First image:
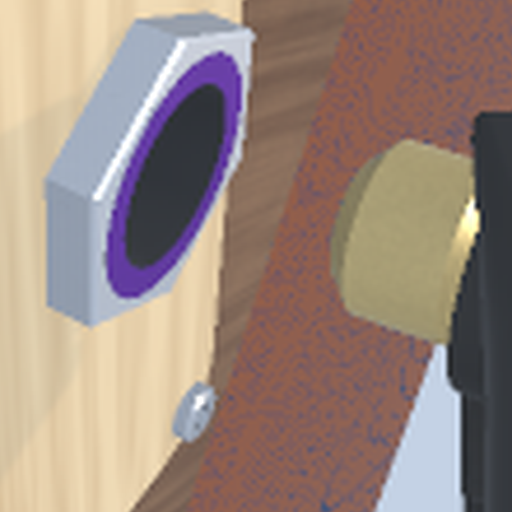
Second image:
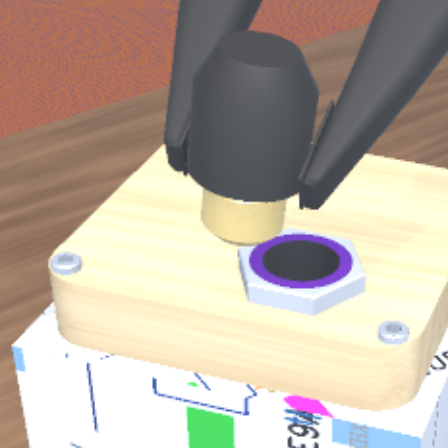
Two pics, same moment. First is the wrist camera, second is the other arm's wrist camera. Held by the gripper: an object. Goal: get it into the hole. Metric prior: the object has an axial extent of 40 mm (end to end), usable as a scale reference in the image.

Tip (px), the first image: [358, 219]
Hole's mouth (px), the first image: [176, 176]
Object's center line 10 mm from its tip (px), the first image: [459, 252]
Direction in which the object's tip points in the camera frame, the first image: [-0.90, -0.24, 0.36]
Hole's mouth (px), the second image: [301, 260]
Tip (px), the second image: [241, 230]
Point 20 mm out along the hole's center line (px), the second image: [301, 178]
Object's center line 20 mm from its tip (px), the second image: [250, 144]
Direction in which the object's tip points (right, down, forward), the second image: [-0.19, 0.76, 0.62]
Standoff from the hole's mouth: 12.3 mm
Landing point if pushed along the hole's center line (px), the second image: [242, 281]
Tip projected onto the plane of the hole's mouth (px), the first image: [239, 169]

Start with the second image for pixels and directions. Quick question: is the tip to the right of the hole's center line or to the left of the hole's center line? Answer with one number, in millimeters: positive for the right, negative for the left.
-12.5

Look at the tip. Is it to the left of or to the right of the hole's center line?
Left

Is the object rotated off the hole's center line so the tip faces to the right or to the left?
Left

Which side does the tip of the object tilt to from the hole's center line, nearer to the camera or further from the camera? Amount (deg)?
Further, 1.8°

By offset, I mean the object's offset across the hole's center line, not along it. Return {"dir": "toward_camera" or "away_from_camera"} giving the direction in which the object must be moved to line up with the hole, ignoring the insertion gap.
{"dir": "away_from_camera"}

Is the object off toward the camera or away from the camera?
toward the camera
